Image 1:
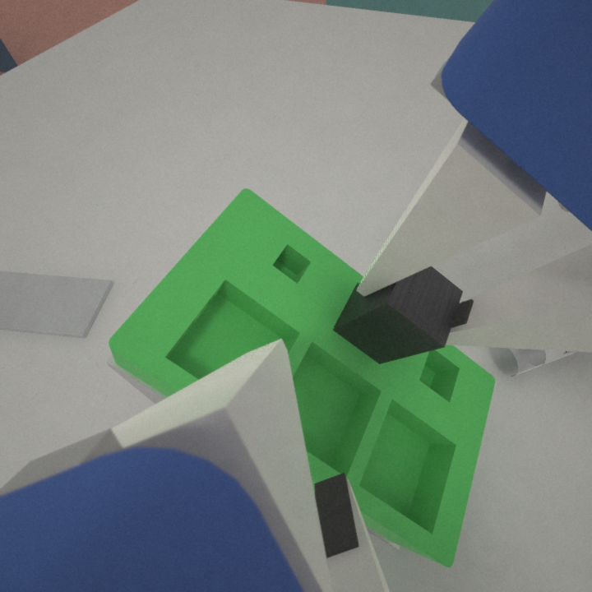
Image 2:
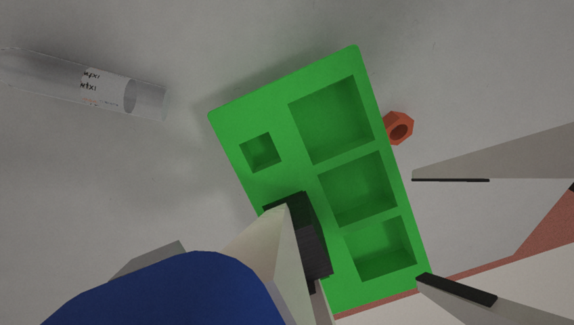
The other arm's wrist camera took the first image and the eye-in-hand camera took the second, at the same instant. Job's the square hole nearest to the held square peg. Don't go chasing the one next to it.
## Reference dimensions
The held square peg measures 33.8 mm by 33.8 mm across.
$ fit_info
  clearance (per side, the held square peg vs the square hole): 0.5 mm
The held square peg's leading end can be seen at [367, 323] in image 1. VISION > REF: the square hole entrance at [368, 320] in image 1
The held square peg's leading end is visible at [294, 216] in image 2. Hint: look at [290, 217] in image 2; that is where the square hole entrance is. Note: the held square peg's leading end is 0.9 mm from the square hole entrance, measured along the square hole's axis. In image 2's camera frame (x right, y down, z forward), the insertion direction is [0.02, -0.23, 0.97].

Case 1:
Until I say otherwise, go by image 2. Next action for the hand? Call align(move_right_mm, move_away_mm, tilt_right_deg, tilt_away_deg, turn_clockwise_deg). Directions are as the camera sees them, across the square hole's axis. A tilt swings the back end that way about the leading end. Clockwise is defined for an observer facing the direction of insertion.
align(-2.8, 0.7, 0, 0, 0)
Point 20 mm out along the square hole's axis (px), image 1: [389, 311]
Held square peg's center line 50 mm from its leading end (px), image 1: [427, 296]
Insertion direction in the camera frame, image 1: [-0.38, 0.32, 0.87]
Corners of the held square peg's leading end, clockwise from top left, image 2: [265, 206], [305, 190], [321, 226], [283, 241]
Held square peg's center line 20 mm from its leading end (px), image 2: [294, 230]
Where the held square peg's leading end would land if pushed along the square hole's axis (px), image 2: [294, 216]
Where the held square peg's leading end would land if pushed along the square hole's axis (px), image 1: [366, 324]
